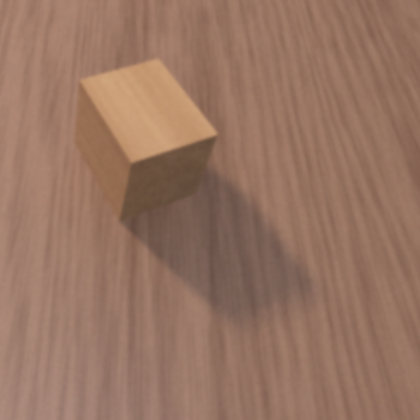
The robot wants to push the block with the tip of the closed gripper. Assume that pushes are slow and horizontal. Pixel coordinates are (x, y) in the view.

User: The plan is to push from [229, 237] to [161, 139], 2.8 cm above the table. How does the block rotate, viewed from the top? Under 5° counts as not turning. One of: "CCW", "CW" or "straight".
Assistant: straight
